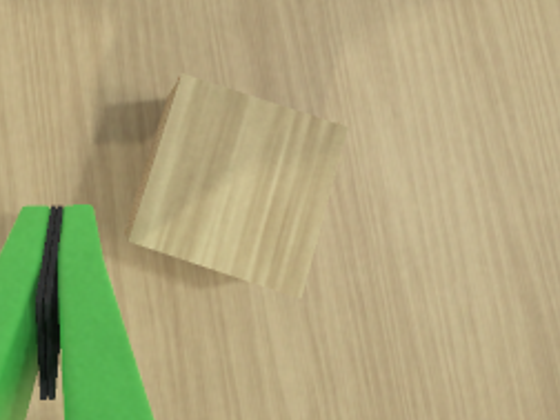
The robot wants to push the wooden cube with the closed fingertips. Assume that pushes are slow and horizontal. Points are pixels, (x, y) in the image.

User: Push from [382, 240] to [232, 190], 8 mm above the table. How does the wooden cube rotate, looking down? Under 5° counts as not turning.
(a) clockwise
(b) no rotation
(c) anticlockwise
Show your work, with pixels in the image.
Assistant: In the image, it goes mostly left.
The center of mass is at [224, 185]. Projected to the push's height, it's at [217, 185].
The push's line passes through the center of mass.
Pushing left, through the center of mass, slides it with almost no turn.
Answer: b
